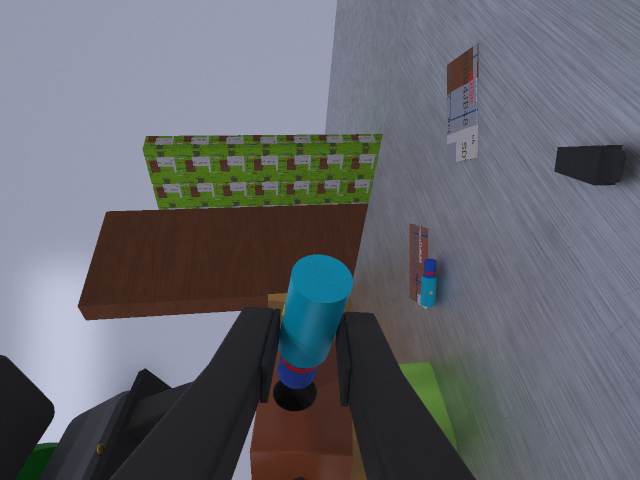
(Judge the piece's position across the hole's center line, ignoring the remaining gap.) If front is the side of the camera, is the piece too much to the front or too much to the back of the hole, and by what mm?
Too much to the back, 2 mm.
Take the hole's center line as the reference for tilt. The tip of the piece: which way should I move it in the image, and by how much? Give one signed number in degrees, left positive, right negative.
-6.9°
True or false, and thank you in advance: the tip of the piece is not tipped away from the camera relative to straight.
False
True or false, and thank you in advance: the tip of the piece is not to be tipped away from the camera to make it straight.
True
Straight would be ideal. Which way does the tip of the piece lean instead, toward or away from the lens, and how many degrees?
Away from the lens, 11.9°
